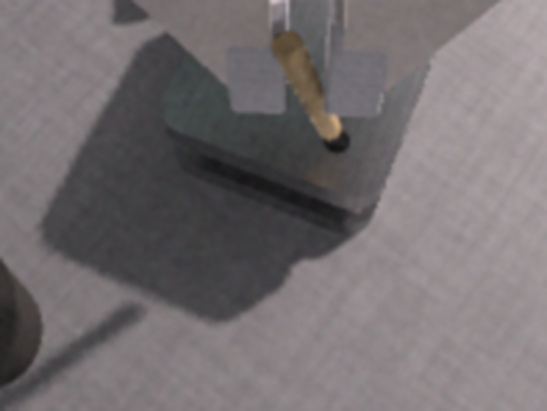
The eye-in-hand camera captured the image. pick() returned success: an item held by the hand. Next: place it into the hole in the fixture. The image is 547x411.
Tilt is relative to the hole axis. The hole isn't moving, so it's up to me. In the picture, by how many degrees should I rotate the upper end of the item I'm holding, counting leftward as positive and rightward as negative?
-8°
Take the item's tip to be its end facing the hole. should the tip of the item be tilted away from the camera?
no
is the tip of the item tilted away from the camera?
yes
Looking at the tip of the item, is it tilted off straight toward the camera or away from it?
Away
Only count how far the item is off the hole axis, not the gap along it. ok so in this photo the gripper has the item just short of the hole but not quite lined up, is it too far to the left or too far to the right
too far to the left
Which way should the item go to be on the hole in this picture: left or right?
right
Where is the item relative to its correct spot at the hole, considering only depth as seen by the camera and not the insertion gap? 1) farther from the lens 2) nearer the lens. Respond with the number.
2
